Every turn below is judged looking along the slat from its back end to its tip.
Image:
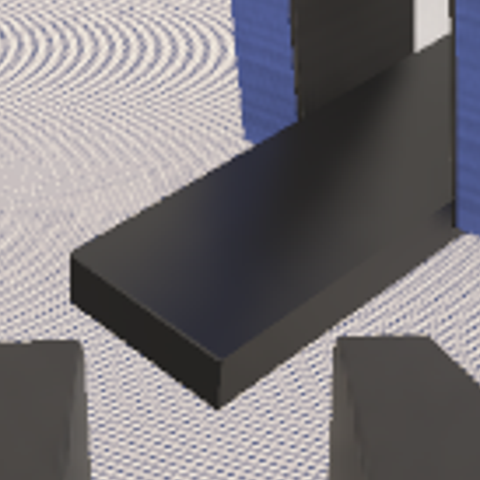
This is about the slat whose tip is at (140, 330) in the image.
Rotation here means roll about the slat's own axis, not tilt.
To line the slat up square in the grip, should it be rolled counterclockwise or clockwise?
clockwise
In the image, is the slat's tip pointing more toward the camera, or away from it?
toward
